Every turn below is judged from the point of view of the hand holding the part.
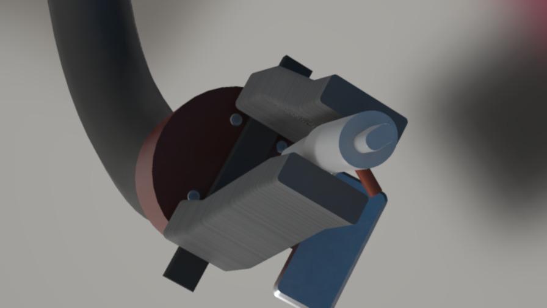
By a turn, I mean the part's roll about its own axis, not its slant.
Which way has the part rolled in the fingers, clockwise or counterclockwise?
counterclockwise

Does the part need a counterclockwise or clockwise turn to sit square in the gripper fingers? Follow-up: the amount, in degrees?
clockwise, 29.6°
